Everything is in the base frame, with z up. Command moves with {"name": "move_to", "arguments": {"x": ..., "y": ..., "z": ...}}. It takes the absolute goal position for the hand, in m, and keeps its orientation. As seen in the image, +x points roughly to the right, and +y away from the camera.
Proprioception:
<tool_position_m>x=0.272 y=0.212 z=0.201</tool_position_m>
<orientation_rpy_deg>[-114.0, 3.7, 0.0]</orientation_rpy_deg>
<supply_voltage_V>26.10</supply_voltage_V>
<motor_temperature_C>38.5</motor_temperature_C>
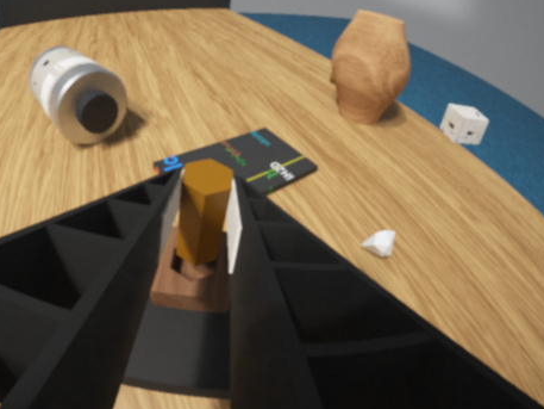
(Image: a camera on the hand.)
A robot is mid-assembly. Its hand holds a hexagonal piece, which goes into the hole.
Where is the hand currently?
x=0.272 y=0.212 z=0.201

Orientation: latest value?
[-114.0, 3.7, 0.0]

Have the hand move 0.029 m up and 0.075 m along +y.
{"name": "move_to", "arguments": {"x": 0.272, "y": 0.287, "z": 0.230}}

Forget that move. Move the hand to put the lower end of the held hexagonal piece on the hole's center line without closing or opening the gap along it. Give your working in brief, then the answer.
Now at x=0.272 y=0.212 z=0.201
Move by x=-0.001 y=-0.003 z=0.000
x: 0.272 - 0.001 = 0.271
y: 0.212 - 0.003 = 0.209
z: 0.201 + 0.000 = 0.201
Answer: {"name": "move_to", "arguments": {"x": 0.271, "y": 0.209, "z": 0.201}}
